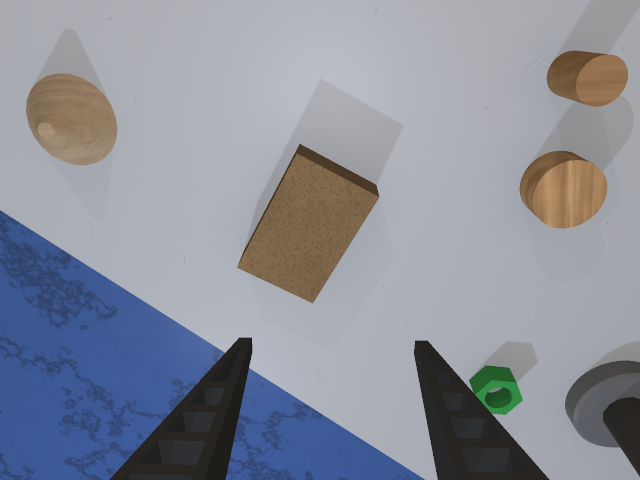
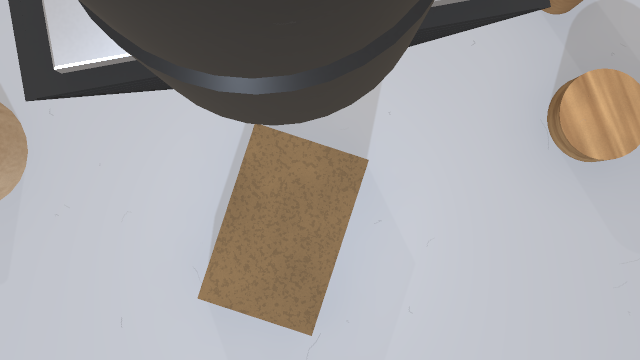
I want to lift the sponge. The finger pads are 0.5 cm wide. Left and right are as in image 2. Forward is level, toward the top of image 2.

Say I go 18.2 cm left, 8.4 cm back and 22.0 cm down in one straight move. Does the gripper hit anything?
No.
